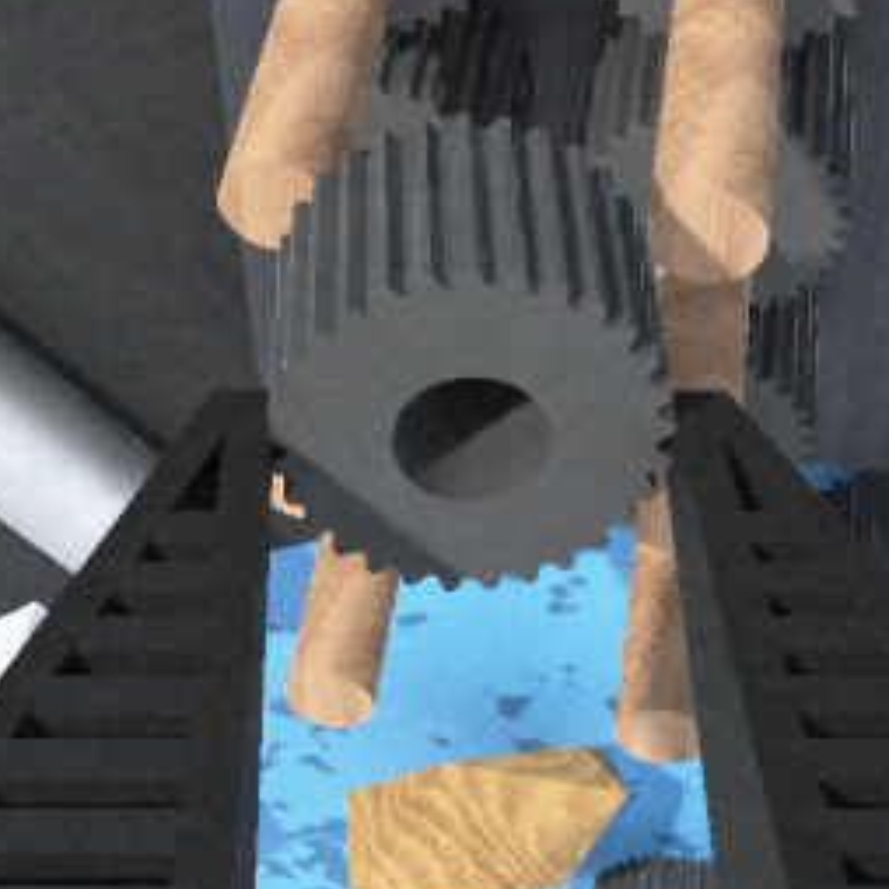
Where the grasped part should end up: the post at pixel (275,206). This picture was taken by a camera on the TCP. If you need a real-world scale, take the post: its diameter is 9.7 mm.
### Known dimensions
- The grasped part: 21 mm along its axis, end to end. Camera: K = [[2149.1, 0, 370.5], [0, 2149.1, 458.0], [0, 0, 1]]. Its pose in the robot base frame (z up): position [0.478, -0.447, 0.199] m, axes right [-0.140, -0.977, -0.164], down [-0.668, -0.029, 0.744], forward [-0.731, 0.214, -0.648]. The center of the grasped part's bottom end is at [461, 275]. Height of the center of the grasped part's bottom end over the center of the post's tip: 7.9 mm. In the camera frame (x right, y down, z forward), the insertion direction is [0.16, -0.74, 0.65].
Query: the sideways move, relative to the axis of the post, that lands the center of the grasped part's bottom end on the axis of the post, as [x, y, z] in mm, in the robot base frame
[0.1, 16.5, 0.0]
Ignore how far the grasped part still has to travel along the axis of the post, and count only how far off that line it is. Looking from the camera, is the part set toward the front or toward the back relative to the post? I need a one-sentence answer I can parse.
It is set toward the front.
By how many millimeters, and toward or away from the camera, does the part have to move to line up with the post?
5.1 mm away from the camera.
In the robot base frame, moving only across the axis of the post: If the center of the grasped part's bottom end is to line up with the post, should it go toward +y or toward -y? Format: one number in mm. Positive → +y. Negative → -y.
16.5
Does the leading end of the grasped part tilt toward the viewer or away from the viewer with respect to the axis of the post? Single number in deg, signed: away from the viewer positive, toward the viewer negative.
11
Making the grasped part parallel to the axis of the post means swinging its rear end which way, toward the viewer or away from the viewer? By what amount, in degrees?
11° away
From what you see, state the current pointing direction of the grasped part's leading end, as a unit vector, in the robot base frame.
[-0.14, 0.18, -0.97]
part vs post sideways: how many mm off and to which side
15.7 mm, right
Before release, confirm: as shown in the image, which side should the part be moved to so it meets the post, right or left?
Left
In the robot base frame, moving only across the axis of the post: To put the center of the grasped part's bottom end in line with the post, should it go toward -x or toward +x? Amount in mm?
0.1 mm +x
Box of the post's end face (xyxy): [217, 161, 333, 250]
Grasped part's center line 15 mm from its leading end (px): [468, 393]
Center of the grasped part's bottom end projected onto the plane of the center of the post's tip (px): [475, 208]
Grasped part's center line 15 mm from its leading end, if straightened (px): [433, 416]
